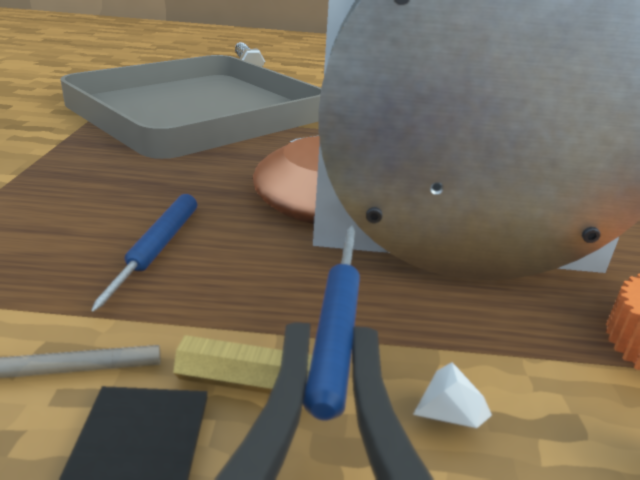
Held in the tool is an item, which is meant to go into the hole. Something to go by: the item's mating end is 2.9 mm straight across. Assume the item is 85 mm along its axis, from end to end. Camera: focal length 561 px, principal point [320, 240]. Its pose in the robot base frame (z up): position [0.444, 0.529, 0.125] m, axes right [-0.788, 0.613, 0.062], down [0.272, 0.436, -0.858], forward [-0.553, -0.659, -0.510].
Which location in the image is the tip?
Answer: [351, 226]
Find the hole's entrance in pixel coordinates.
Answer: [437, 188]
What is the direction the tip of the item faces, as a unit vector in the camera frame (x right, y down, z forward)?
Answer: [0.12, -0.50, 0.86]
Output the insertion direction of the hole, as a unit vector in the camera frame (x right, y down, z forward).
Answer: [0.08, -0.51, 0.86]
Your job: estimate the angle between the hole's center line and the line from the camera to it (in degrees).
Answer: 26 degrees
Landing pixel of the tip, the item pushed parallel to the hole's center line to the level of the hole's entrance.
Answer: [352, 210]
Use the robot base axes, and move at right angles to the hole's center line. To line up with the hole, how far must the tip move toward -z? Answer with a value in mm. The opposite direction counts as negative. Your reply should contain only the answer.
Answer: -11.7
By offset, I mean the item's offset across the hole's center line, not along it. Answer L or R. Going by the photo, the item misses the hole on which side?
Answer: L
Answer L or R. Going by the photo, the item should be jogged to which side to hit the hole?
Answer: R
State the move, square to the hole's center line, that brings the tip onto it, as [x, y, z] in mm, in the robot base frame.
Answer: [-21.4, 19.4, 11.7]
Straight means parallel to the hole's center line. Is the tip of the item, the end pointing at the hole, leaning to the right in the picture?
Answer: Yes
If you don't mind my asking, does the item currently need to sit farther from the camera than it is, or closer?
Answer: closer
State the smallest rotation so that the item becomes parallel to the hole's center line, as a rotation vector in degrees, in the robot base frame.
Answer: [0, 0, 3]
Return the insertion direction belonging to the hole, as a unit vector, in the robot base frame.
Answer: [-0.67, -0.74, 0.00]
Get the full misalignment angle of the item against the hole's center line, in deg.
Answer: 3 degrees
